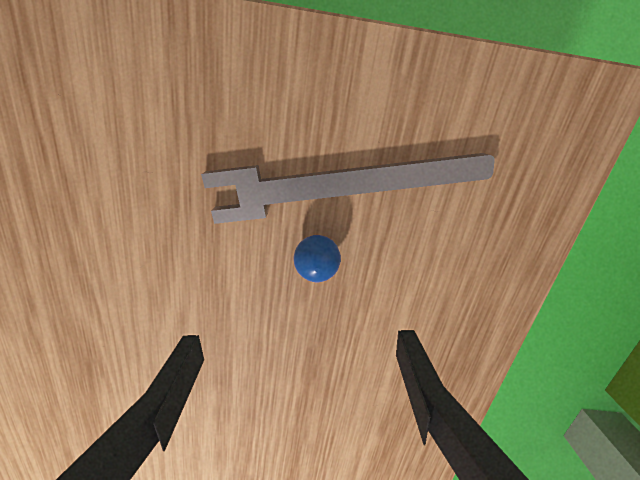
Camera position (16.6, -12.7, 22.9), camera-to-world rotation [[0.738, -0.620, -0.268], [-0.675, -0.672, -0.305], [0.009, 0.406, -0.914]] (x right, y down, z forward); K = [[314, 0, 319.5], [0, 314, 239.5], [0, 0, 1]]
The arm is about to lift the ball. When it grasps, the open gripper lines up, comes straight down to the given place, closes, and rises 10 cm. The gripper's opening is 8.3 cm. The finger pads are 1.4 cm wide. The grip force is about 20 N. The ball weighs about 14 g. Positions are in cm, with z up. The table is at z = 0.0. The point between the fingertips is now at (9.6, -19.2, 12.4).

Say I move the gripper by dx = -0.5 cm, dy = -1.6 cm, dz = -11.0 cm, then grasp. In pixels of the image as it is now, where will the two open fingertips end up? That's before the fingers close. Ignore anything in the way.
(262, 259) and (370, 256)

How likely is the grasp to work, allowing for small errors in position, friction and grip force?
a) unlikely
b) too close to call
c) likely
c
